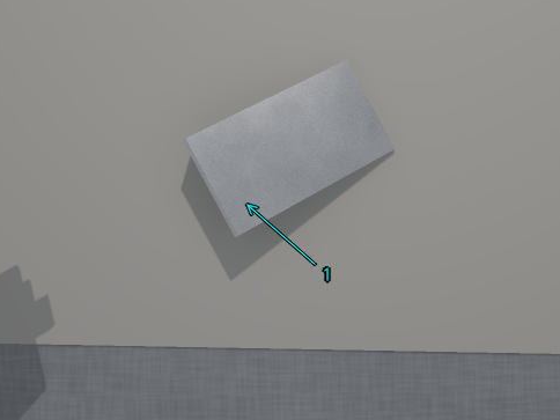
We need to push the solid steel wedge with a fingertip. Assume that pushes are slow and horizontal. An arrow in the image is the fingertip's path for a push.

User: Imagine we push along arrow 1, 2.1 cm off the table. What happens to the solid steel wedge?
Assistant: It slides, and turns clockwise by about 15° (seen from above).
